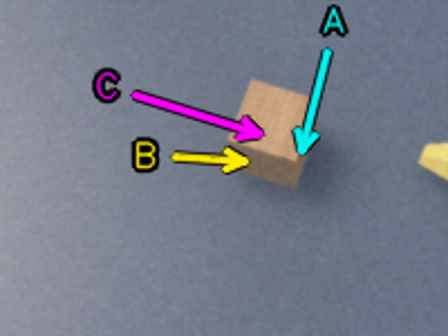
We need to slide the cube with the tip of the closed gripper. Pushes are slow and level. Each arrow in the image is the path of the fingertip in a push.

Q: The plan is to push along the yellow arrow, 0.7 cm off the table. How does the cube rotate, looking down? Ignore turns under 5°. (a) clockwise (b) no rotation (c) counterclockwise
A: c
